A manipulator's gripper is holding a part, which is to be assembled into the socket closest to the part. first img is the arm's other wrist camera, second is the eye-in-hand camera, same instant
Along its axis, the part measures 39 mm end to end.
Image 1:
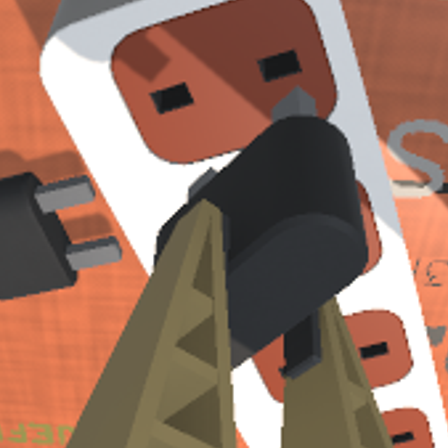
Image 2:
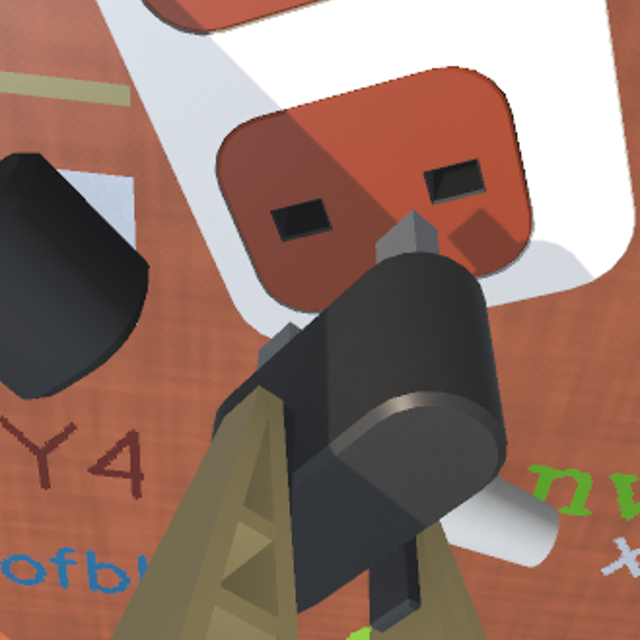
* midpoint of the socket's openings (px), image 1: (225, 82)
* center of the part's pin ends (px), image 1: (248, 143)
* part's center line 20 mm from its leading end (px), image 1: (249, 218)
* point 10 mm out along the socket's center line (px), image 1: (226, 109)
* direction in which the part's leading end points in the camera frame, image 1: [-0.01, -0.67, 0.74]
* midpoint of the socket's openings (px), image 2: (376, 201)
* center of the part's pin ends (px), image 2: (343, 290)
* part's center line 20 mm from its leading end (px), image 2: (342, 394)
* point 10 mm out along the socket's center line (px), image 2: (375, 241)
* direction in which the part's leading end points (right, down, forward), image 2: [0.01, -0.69, 0.72]
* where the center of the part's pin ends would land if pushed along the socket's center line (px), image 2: (350, 200)
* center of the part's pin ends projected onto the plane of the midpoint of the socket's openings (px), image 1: (244, 81)
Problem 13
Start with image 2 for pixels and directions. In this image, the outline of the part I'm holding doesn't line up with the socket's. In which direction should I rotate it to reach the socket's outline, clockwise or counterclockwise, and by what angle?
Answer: Clockwise, 31°.
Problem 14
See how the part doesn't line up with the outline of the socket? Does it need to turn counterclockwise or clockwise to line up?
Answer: clockwise
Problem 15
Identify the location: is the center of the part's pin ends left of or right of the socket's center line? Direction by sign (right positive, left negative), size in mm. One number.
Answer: -3.7
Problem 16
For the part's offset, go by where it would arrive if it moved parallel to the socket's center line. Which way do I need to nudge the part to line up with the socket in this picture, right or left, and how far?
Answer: Right, 3.7 mm
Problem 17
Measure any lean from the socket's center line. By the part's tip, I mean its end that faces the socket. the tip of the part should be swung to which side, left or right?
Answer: right
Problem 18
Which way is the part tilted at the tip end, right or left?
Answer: Left
